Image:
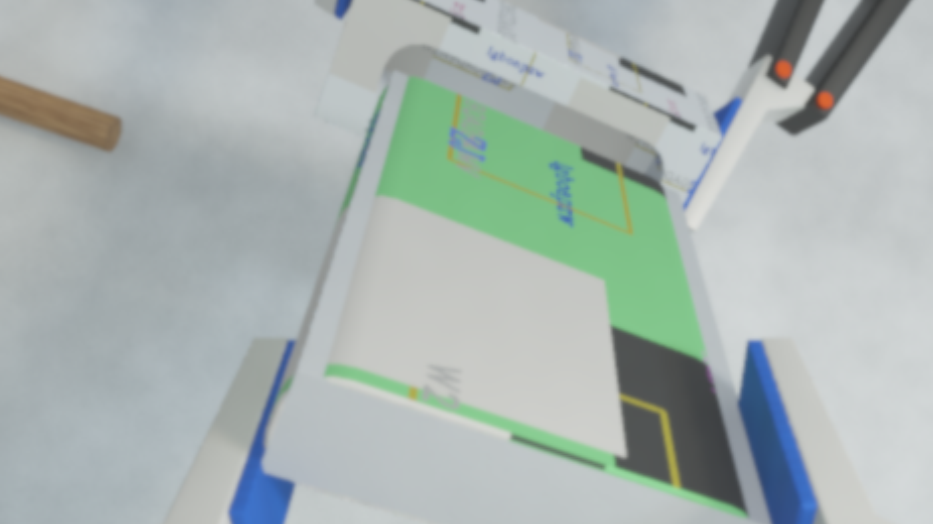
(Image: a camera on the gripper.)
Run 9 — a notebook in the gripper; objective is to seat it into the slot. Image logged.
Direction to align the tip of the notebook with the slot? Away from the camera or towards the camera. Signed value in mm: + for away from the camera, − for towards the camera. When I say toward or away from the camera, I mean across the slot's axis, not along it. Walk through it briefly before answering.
Tip at (525,166), slot at (525,134)
Gap along the axis ≈ 19.2 mm
Pushed straight in, it lands at (525,134)
Its miss has a component of 0.4 px towards the camera
Scale that way ≈ 3.82 px/mm
Offset = 0.4 / 3.82 = 0.1 mm
=> 0.1
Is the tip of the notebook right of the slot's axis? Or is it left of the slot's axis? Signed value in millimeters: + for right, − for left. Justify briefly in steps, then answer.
Tip at (525,166), slot at (525,134)
Gap along the axis ≈ 19.2 mm
Pushed straight in, it lands at (525,134)
Its miss has a component of 0.2 px right
Scale that way ≈ 4.04 px/mm
Offset = 0.2 / 4.04 = 0.0 mm
=> 0.0
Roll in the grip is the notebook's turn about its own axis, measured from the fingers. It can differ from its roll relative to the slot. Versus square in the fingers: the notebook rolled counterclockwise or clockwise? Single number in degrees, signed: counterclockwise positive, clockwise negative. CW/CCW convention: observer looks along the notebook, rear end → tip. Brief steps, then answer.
Across its tip, its midline runs from (377,104) to (660,223)
Square in the fingers, that would run from (369,164) to (677,168)
So it's rolled about 24° clockwise
=> -24
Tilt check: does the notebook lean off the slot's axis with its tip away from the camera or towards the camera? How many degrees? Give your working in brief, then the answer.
Tip at (525,166)
50 mm back along its center line: (525,274)
If it were straight, that would be at (525,274)
The difference has a component of 0.0 px away from the camera
At about 4.54 px/mm, that's 0.0 / 4.54 = 0.0 mm
Its rear end leans asin(0.0 / 50) = 0° that way
=> 0°
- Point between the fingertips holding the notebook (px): (528,377)
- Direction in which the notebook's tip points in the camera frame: [-0.06, -0.57, 0.82]
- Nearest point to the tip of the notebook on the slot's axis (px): (525,166)
